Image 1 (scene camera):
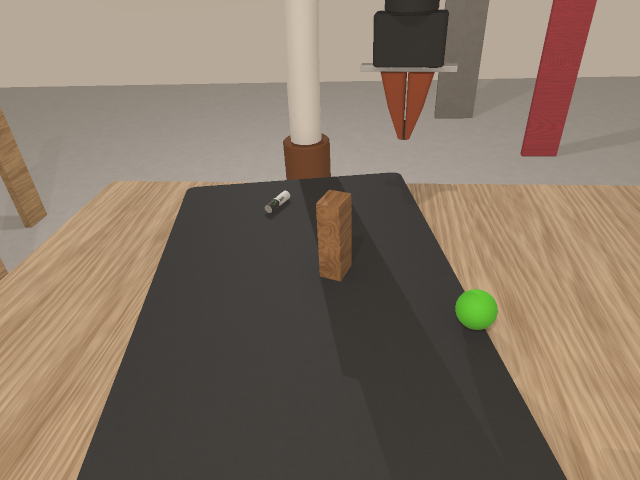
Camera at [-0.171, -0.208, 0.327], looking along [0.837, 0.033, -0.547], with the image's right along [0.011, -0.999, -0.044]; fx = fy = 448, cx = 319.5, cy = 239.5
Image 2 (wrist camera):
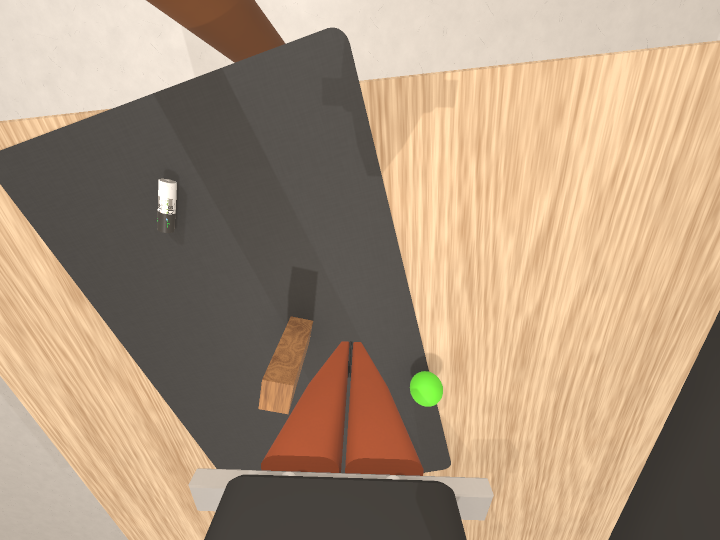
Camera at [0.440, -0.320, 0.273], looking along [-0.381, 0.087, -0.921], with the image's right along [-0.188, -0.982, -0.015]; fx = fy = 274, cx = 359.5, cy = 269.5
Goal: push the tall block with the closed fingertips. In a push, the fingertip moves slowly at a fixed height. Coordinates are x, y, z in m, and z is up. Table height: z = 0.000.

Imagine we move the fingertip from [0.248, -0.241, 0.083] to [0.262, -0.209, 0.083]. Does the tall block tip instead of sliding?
Yes.
